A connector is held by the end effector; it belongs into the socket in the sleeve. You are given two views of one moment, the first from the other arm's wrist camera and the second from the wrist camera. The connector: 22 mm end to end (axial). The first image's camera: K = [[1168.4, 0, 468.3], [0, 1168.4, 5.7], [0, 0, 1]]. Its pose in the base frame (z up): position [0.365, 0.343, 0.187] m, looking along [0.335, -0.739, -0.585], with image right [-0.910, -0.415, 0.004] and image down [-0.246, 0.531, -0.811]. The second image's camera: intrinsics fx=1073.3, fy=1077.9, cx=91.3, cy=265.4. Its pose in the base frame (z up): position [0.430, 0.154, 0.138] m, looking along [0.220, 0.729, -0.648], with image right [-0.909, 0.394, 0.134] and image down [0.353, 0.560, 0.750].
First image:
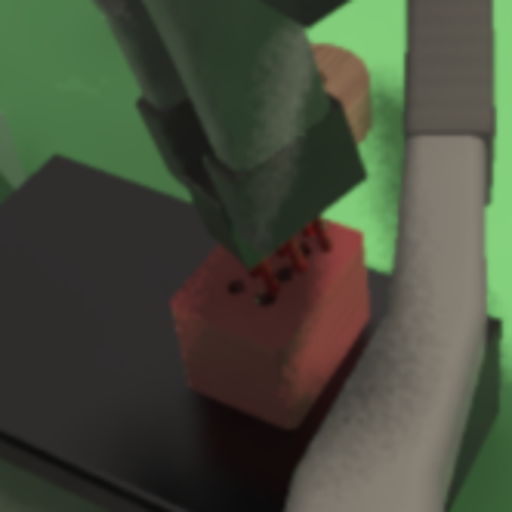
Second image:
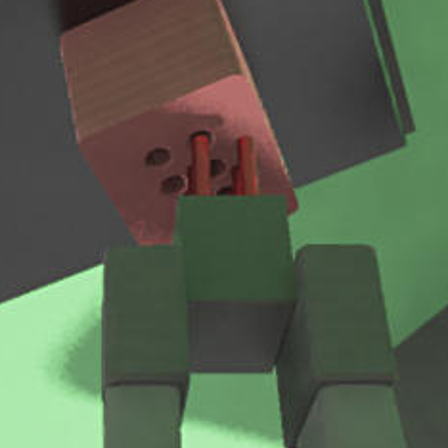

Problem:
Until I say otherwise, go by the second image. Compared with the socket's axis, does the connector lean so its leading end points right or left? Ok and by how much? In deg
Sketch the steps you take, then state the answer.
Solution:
Leading end at [217, 168]
20 mm back along its center line: [230, 321]
If it were straight, that would be at [258, 303]
The difference has a component of 32.1 px left
At about 9.66 px/mm, that's 32.1 / 9.66 = 3.3 mm
Its tail end leans asin(3.3 / 20) = 9° that way, so its leading end points right
Answer: Right, 9°
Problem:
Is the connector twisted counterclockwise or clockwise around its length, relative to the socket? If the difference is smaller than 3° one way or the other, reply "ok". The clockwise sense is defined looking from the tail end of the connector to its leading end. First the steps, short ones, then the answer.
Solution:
Across its leading end, its midline runs from [189, 168] to [245, 168]
Matched to the socket, that would run from [190, 175] to [244, 162]
So it's rolled about 23° clockwise
Answer: Clockwise
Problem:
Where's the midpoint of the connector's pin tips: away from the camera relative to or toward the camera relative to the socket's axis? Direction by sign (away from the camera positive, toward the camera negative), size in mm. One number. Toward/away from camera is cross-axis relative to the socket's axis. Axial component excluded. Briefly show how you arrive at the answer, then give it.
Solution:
The second image: leading end at [217, 168], socket at [194, 178]
The first image: leading end at [292, 260], socket at [270, 267]
Let g be the gap along the axis, d the offset away from the second image's camera, and s the offset to the right in the second image
s ≈ 2.8 mm
In the second image it looks -0.3 mm out along the axis: 0.72 g + 0.69 d - 0.01 s = -0.3
In the first image it looks 0.5 mm out along the axis: 0.67 g - 0.52 d - 0.53 s = 0.5
Solving: g = 1.5 mm, d = -1.9 mm
Answer: -1.9
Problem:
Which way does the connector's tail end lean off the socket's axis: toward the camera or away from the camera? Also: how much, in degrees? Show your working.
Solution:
If it were straight, the connector would be seen about 46° from end-on
It's seen about 54° from end-on
Its tail end leans 54 - 46 = 8° away from the camera, so its leading end points toward the camera
Answer: Away, 8°
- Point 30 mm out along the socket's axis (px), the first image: [249, 119]
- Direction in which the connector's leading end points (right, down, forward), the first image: [0.20, 0.79, 0.58]
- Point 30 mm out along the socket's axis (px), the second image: [253, 388]
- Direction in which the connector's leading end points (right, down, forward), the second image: [-0.01, -0.85, 0.52]
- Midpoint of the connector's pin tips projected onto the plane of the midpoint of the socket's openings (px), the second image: [214, 159]
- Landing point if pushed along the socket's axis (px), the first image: [292, 267]
